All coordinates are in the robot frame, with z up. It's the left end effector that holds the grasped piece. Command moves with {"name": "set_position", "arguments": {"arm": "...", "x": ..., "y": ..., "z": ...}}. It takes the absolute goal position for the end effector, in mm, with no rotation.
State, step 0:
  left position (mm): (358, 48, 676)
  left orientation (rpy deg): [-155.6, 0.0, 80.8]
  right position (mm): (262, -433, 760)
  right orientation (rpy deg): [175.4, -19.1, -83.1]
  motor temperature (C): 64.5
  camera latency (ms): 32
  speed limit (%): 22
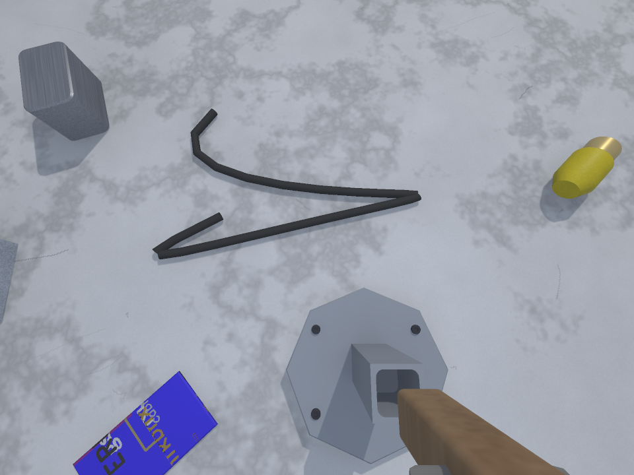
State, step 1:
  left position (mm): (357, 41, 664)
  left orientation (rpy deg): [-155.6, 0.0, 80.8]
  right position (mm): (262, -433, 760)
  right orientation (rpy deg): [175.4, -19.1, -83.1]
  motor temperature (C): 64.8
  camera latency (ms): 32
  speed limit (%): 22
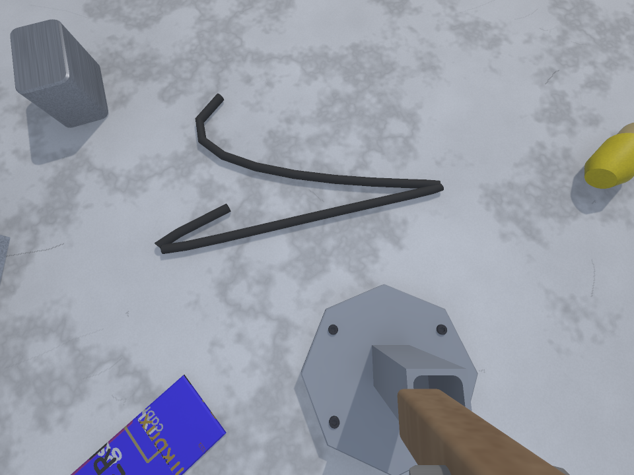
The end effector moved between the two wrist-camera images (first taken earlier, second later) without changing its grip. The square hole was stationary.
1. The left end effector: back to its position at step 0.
{"name": "set_position", "arguments": {"arm": "left", "x": 358, "y": 48, "z": 676}}
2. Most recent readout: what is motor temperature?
64.8 C
